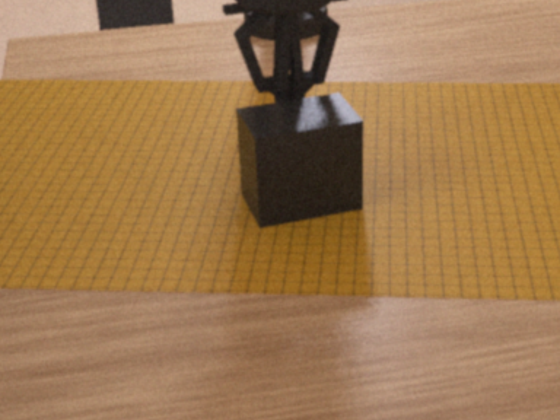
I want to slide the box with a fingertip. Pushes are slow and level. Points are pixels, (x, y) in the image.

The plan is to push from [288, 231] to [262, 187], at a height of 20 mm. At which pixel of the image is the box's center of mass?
[300, 159]

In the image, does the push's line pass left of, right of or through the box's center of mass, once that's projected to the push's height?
Left of it

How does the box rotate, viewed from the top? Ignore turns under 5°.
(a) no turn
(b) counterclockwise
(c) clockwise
c
